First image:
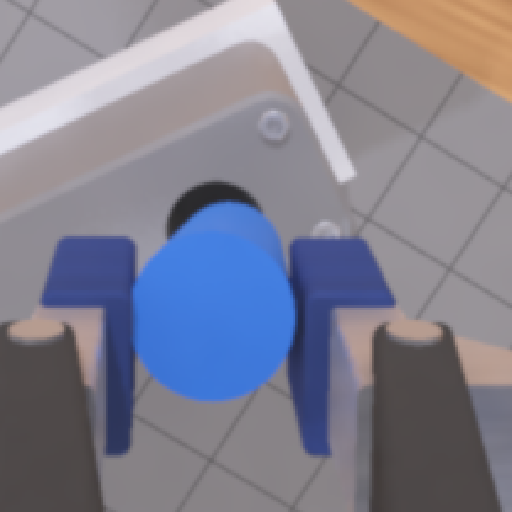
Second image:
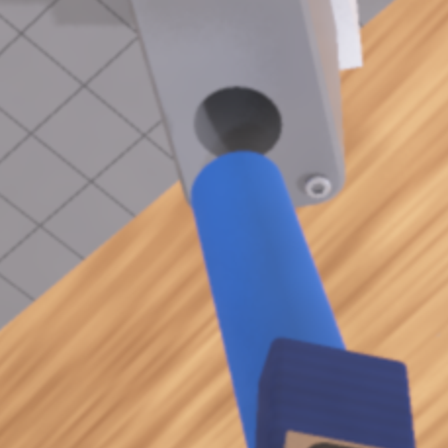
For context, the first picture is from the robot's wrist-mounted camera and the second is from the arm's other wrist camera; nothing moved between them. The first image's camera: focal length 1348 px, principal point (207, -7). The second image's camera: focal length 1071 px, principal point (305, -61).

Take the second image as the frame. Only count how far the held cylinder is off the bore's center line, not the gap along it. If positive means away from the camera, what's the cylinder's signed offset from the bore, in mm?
+1.5 mm

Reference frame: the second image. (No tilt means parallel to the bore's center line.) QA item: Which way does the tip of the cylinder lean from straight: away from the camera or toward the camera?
The tip leans 2.1° away from the camera.

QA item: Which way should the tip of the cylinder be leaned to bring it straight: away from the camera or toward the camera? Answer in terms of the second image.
The tip should be leaned 2.1° toward the camera.

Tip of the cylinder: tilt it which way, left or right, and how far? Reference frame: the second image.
13.3° to the right

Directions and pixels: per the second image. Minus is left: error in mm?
1.1 mm

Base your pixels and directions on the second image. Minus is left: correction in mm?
-1.1 mm
